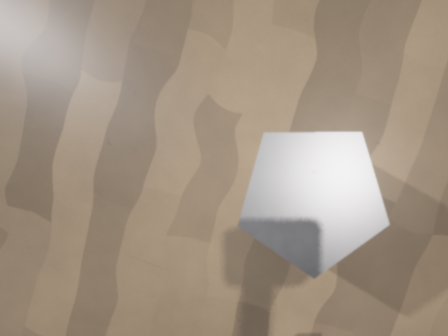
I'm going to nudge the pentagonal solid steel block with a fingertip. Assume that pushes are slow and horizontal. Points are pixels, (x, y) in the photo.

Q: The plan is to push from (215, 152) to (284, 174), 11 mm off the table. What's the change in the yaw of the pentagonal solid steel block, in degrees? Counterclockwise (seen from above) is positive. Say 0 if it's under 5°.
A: -10
